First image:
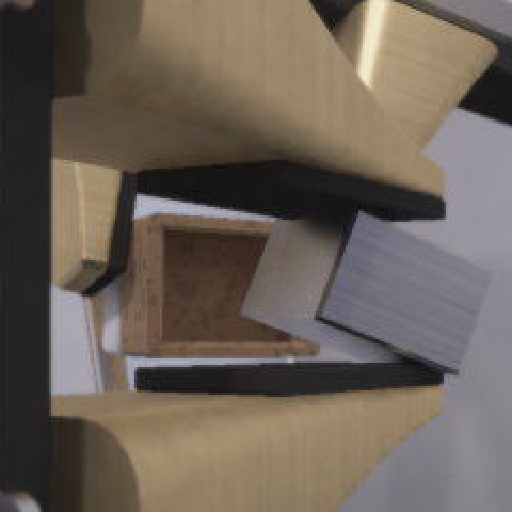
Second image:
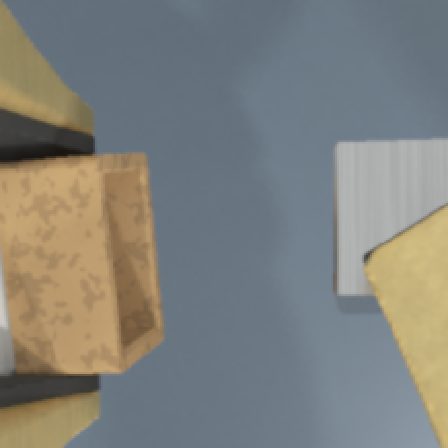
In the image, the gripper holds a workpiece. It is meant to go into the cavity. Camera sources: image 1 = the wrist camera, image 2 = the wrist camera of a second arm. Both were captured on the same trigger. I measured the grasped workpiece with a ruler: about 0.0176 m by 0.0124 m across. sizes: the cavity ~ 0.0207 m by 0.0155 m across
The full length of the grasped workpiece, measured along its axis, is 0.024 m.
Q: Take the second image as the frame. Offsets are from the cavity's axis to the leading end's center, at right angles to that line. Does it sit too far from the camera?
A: Yes.
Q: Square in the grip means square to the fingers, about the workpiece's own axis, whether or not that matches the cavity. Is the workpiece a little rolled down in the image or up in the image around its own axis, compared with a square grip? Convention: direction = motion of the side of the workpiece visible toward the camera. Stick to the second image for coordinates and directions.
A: Up
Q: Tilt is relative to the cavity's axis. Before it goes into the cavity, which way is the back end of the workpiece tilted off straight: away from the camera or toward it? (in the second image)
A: The back end is tilted 2° away from the camera.
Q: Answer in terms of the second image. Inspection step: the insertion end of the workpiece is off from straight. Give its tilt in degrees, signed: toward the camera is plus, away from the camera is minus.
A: 2°
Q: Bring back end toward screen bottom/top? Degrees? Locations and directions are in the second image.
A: Toward screen top, 3°
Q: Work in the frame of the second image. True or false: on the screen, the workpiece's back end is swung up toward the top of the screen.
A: False
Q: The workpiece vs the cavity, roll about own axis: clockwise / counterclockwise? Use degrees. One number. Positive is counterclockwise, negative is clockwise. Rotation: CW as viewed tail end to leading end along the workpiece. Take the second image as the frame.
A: -20
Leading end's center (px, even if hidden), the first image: (322, 292)
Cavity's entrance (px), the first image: (238, 288)
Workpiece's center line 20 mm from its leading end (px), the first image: (393, 293)
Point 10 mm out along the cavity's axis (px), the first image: (266, 286)
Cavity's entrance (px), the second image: (134, 256)
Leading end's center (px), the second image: (336, 231)
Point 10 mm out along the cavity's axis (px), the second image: (213, 251)
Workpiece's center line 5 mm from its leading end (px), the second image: (378, 230)
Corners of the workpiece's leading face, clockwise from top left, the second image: (334, 148), (338, 178), (337, 308), (333, 291)
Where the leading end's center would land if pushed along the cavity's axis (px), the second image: (136, 244)
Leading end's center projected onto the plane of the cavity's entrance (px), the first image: (248, 297)
